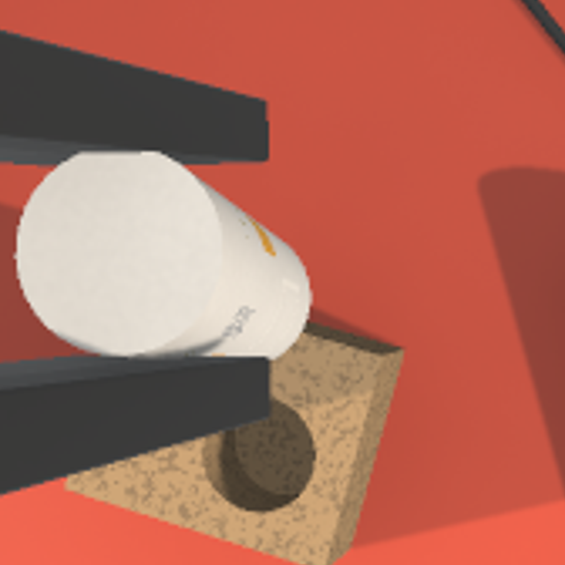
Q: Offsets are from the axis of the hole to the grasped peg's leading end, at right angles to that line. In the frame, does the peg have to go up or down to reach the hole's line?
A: It has to go down in the frame.
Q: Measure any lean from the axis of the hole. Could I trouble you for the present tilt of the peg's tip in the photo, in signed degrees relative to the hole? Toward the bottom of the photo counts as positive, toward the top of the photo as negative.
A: +4.2°
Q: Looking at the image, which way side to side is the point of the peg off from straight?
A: Left
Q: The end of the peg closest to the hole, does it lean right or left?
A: It leans left.
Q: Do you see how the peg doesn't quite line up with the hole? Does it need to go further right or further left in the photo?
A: It needs to go further left.
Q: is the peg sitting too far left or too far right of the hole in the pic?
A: too far right
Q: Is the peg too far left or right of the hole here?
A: right
